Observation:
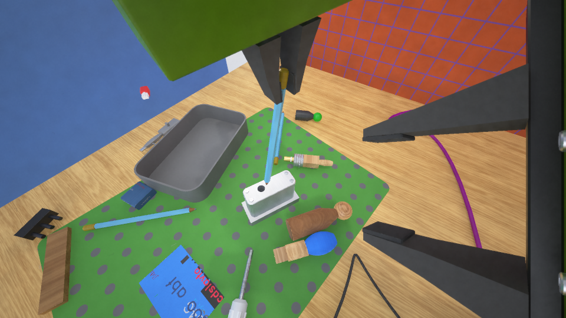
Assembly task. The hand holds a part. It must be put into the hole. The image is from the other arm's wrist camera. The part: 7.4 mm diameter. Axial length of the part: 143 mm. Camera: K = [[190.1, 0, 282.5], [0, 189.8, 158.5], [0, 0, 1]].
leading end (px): (266, 185)
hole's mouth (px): (261, 188)
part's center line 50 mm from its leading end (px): (270, 157)
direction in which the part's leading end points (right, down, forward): [-0.15, 0.69, 0.71]
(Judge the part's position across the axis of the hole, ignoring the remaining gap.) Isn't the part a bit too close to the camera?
No
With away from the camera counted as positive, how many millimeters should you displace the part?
-2.8 mm
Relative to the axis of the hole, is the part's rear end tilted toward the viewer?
no
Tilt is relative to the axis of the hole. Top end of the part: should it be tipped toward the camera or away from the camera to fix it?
toward
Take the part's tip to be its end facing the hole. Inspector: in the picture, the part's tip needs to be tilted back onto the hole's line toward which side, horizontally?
Right
